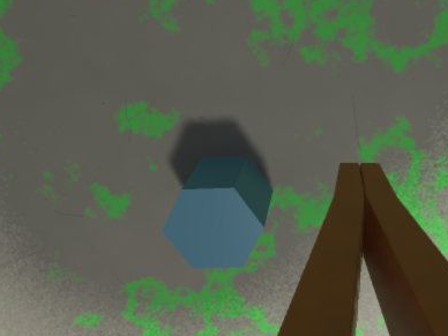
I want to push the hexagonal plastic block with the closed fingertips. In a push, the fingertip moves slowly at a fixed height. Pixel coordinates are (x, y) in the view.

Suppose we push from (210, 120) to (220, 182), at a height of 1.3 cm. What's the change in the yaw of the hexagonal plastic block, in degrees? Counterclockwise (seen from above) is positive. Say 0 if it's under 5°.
0
